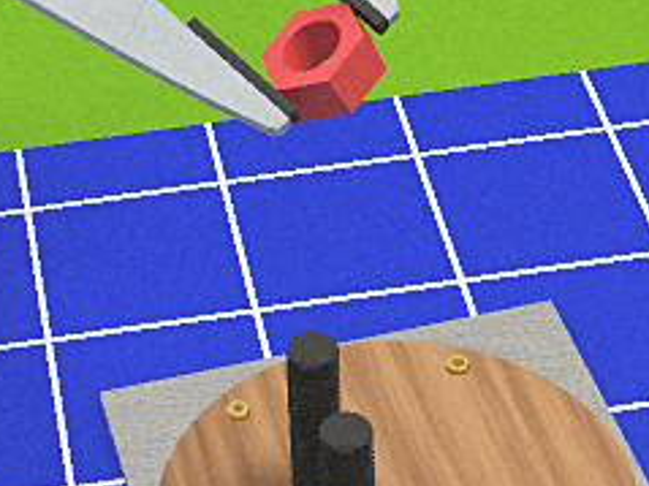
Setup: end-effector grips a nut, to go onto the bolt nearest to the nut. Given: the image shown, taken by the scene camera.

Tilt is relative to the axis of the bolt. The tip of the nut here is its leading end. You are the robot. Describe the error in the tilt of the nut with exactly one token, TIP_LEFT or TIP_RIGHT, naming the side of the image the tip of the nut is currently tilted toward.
TIP_RIGHT
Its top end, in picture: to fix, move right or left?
right
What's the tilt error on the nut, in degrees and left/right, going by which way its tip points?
26° right
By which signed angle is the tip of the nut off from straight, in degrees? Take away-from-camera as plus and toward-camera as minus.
+9°
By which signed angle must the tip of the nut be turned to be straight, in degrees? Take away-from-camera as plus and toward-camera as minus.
-9°
